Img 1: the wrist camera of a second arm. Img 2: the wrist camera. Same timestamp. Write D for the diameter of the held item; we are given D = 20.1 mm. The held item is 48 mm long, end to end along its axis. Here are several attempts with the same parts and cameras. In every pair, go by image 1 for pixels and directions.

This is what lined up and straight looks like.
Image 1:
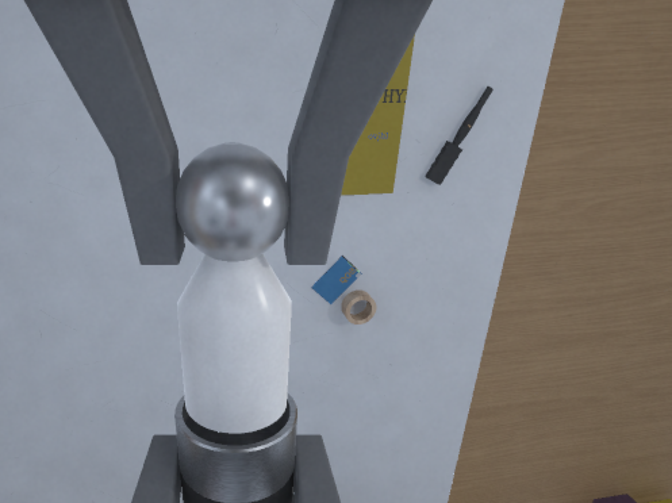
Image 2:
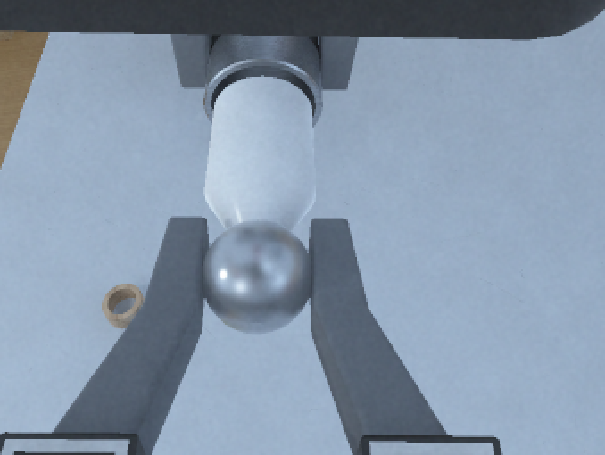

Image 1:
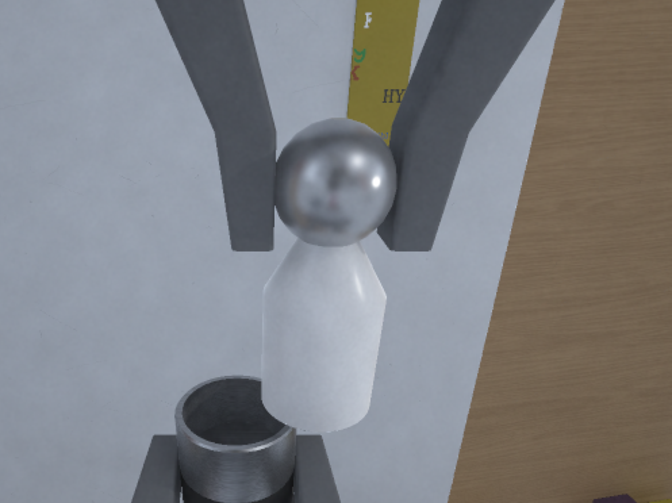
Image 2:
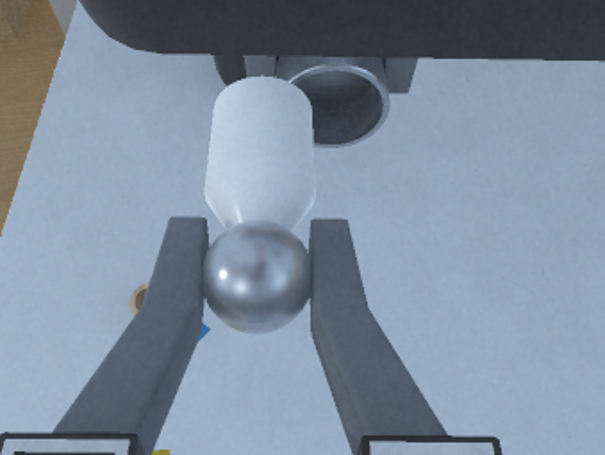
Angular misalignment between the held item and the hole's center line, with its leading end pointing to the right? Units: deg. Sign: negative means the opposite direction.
0

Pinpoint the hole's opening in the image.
(236, 408)

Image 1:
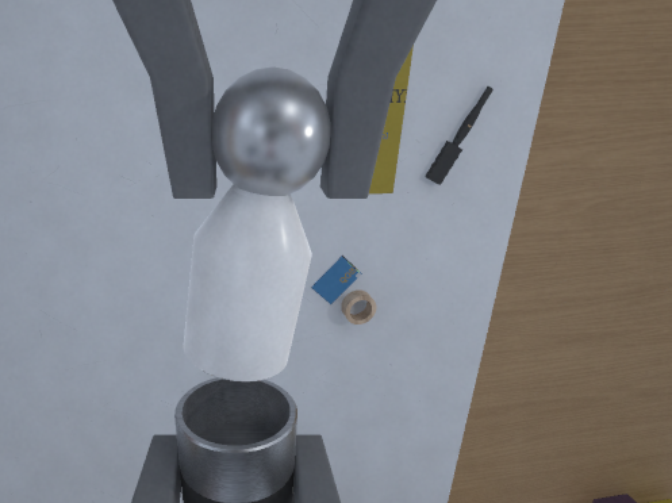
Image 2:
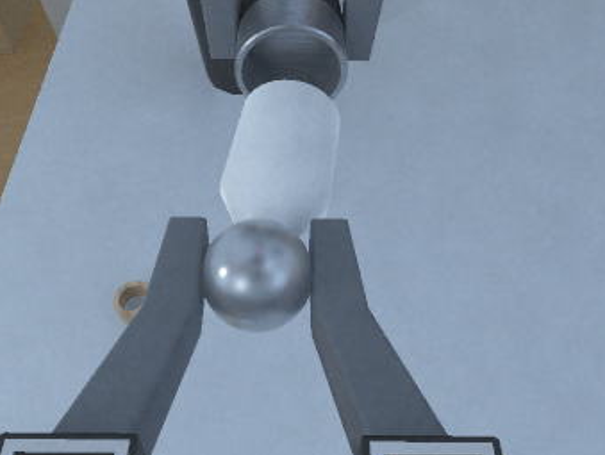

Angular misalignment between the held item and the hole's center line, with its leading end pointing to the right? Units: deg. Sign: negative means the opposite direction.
-9

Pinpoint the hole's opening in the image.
(236, 408)

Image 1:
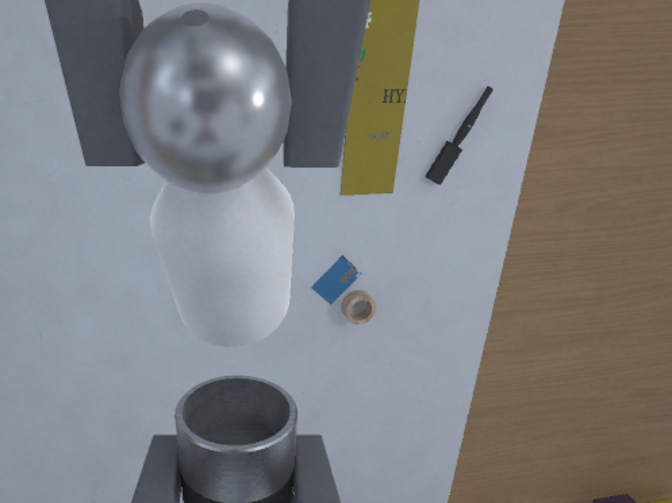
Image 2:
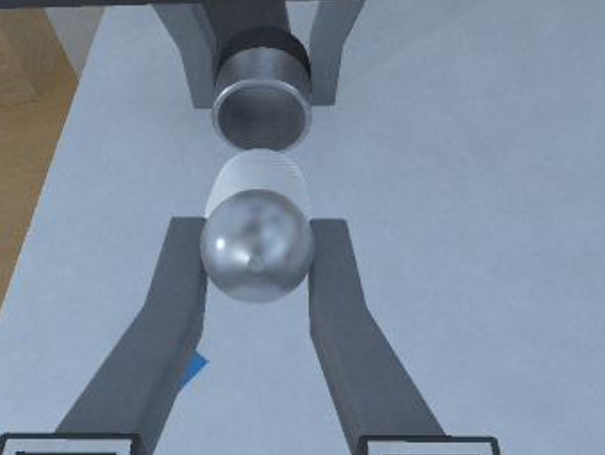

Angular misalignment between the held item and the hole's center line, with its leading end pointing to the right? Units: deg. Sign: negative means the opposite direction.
4

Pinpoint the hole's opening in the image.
(236, 408)

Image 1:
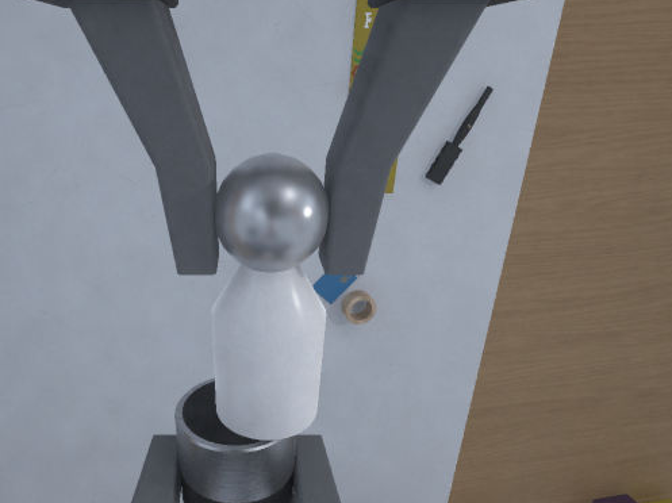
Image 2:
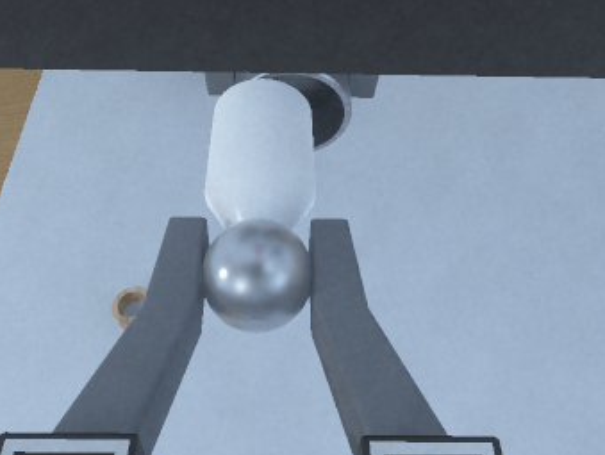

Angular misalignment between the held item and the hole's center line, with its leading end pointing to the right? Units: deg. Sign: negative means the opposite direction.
0

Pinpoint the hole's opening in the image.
(236, 408)
